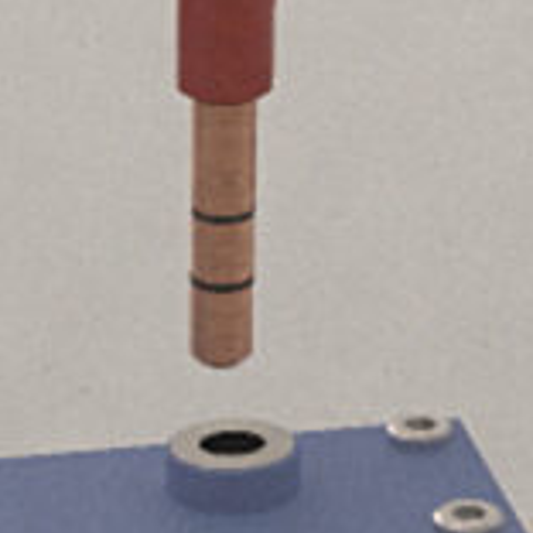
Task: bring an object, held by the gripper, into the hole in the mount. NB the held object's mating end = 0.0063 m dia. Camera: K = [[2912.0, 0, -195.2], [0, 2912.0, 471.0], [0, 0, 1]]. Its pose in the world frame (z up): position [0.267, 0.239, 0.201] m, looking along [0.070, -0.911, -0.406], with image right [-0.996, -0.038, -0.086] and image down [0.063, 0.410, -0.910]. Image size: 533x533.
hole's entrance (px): (232, 443)
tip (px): (220, 359)
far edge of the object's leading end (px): (220, 349)
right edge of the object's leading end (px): (242, 359)
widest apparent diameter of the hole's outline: 68 px
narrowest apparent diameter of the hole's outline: 27 px
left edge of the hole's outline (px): (198, 444)
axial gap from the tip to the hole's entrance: 1.12 cm
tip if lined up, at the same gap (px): (229, 344)
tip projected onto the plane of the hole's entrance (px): (223, 458)

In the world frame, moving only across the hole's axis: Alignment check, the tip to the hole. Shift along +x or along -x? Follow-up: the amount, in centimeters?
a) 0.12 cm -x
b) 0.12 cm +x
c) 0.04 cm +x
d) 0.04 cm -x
a

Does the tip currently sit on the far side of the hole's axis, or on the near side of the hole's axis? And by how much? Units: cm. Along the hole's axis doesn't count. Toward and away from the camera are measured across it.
0.39 cm to the near side

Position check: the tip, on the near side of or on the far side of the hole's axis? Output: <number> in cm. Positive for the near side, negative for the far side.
0.39

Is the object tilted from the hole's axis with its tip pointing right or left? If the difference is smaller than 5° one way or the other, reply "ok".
ok

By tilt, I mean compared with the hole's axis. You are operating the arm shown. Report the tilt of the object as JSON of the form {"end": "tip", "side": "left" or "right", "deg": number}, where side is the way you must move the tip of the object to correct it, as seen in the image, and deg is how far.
{"end": "tip", "side": "right", "deg": 2.3}

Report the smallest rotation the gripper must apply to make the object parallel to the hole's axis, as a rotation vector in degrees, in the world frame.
[5, 2, 0]

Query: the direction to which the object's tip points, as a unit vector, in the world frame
[0.03, -0.08, -1.00]
